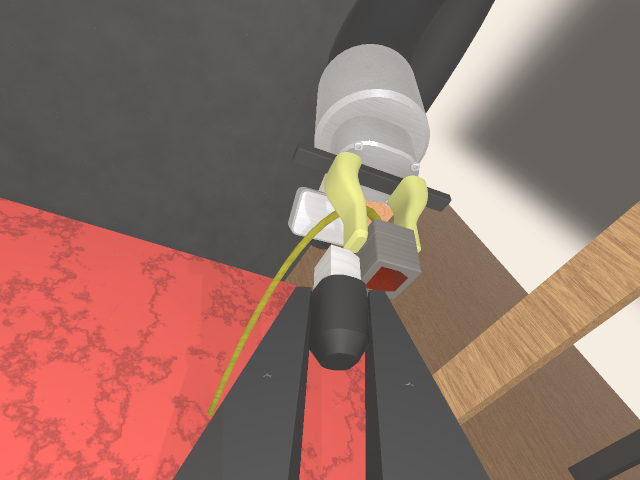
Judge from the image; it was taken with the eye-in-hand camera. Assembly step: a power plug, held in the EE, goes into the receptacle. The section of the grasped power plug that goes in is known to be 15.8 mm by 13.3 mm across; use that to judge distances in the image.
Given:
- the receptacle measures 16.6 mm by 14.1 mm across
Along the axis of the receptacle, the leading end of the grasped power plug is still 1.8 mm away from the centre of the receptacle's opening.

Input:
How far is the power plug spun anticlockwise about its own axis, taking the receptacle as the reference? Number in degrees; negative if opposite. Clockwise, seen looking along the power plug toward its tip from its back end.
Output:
-2

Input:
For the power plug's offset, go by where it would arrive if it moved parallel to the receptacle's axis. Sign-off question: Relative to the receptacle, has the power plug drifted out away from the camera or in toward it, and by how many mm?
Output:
In toward the camera, 18.1 mm

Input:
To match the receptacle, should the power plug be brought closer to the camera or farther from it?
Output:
Farther

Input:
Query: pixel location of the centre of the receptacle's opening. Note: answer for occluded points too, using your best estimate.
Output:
(386, 281)

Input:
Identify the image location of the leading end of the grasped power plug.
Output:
(337, 260)

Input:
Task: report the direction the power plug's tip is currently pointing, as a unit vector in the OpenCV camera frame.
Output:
[0.02, -0.74, 0.67]

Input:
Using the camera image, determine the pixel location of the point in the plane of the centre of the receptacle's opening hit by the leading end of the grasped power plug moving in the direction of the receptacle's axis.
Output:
(337, 257)
